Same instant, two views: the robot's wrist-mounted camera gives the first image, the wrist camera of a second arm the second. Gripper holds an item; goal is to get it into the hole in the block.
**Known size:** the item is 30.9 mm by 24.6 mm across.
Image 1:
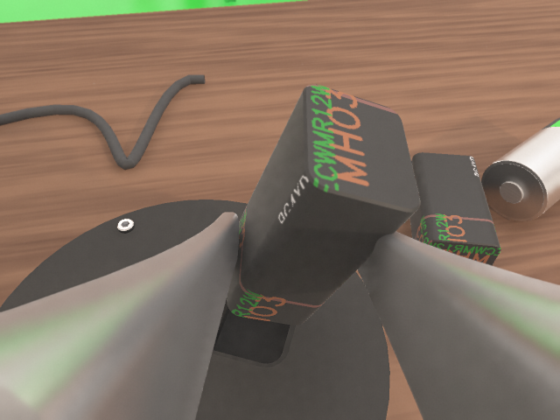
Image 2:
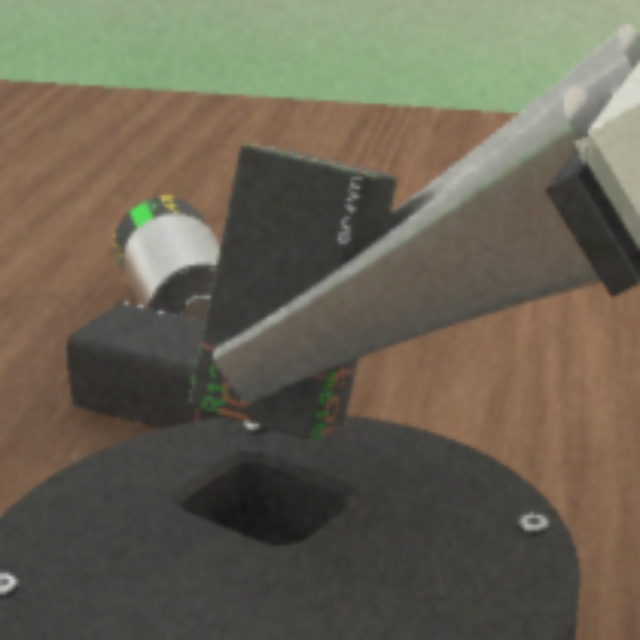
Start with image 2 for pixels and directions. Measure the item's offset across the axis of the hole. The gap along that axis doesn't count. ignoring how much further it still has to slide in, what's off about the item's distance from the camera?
it's too far

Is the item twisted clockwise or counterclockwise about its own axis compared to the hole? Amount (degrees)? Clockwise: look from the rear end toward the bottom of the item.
15° counterclockwise

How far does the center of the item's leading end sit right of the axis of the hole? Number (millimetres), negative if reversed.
1.1

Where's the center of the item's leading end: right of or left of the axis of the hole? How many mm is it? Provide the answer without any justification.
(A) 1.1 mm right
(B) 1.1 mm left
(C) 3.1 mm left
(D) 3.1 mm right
A

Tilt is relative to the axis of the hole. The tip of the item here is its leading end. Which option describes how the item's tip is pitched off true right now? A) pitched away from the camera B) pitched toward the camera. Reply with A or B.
B

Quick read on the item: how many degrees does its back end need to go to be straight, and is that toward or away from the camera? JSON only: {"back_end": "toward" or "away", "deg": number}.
{"back_end": "toward", "deg": 16}

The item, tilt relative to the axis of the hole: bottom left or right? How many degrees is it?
13° left

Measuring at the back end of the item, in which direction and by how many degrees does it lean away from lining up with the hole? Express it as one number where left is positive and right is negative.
-13°
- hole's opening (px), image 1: (252, 308)
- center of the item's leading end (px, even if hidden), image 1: (269, 273)
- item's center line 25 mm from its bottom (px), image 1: (299, 229)
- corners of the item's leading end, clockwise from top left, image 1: (235, 225), (304, 240), (305, 326), (226, 313)
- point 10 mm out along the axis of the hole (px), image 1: (251, 291)
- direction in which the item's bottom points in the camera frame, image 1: [-0.34, 0.57, 0.75]
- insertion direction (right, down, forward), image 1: [0.00, 0.69, 0.73]
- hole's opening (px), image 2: (265, 495)
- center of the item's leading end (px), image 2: (267, 415)
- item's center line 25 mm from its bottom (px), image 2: (290, 307)
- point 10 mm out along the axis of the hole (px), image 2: (264, 457)
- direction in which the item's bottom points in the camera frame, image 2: [-0.22, 0.96, 0.16]
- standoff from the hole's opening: 17.7 mm
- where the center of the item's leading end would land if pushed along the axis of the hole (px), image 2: (270, 482)
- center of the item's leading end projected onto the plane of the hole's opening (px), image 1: (269, 304)

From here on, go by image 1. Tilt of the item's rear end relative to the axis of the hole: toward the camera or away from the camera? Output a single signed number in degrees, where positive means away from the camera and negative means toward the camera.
-8

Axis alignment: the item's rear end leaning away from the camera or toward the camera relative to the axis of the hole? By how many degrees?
8° toward
